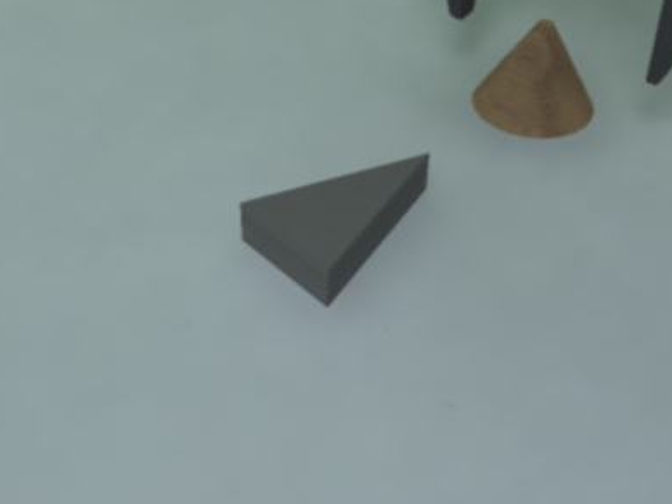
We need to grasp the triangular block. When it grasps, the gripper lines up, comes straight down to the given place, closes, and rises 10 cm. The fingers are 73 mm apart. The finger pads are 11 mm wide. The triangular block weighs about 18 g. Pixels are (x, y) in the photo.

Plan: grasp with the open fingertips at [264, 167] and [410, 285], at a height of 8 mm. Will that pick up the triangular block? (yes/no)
yes
